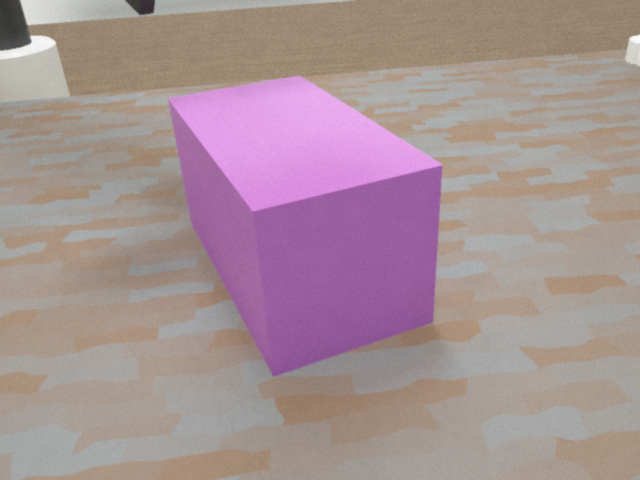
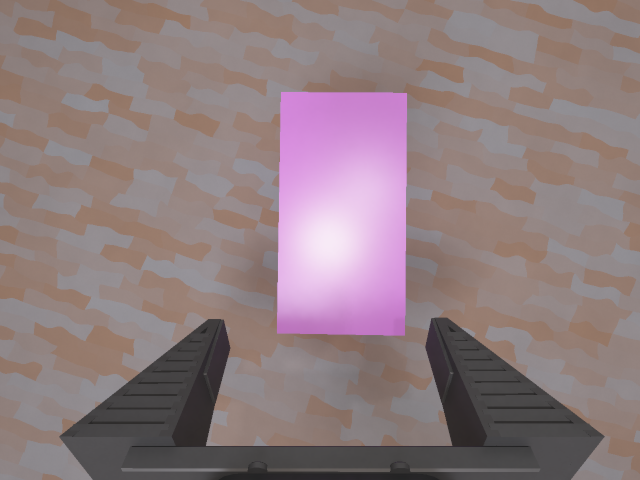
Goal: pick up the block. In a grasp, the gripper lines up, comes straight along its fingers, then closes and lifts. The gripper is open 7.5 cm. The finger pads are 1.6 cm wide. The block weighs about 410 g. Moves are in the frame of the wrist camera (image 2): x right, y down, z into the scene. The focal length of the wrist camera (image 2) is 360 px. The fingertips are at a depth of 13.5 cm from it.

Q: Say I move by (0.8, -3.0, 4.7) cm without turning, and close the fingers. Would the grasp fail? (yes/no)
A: no

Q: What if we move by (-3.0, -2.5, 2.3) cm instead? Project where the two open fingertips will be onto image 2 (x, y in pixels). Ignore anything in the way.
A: (173, 263) and (344, 261)

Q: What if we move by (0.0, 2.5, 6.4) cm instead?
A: (257, 348) and (393, 347)
